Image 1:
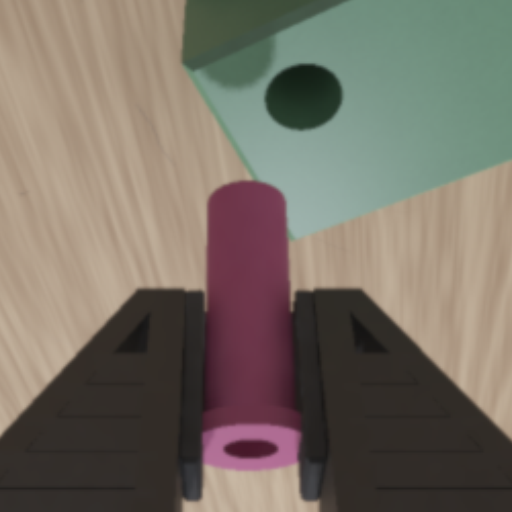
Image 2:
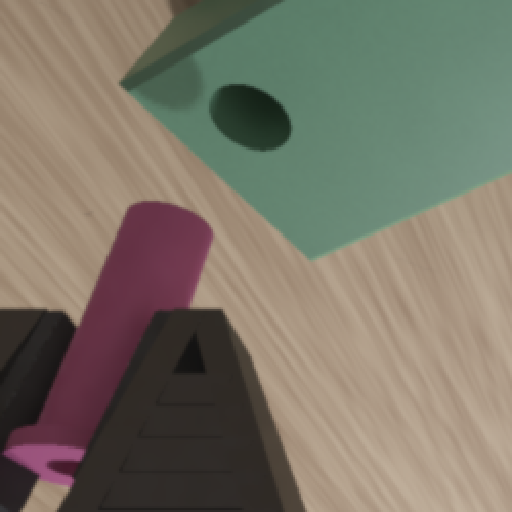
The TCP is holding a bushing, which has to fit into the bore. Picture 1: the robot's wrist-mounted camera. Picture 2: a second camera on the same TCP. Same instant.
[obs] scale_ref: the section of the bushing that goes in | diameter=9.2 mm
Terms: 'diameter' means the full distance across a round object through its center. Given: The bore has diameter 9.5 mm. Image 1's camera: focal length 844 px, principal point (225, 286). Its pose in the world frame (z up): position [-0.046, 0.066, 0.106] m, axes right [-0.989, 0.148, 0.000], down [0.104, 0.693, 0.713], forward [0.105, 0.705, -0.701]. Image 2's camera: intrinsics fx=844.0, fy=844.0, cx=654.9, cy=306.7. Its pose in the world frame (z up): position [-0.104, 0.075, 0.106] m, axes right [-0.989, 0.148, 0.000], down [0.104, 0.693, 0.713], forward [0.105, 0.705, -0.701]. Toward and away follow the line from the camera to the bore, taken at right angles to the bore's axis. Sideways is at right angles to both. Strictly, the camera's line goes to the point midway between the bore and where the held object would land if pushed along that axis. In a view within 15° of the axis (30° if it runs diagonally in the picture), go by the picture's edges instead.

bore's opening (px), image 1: (303, 98)
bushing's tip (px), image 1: (246, 205)
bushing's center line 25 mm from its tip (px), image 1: (250, 404)
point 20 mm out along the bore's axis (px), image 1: (316, 204)
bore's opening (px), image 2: (250, 118)
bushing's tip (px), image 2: (170, 225)
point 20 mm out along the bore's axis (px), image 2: (186, 224)
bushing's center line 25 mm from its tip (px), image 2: (95, 424)
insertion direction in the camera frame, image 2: [0.00, -0.71, 0.70]
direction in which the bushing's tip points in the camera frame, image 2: [0.00, -0.85, 0.53]
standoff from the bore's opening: 13 mm
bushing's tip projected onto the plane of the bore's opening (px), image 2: (211, 159)
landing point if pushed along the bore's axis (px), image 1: (244, 139)

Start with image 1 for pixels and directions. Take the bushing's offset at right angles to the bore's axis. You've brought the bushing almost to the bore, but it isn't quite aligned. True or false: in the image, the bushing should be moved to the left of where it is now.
False

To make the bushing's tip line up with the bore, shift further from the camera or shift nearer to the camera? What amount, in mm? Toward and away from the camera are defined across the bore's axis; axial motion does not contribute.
nearer, 5 mm

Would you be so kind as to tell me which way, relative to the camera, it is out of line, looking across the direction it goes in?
Away from the camera

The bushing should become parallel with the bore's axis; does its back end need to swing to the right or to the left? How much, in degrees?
right, 1 degree

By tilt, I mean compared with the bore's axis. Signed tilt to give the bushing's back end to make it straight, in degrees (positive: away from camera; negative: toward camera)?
-13°

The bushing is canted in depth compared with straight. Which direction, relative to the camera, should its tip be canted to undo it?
Away from the camera

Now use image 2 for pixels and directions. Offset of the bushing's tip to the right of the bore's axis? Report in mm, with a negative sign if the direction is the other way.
-1

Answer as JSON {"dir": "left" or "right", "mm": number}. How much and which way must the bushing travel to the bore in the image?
{"dir": "right", "mm": 1}
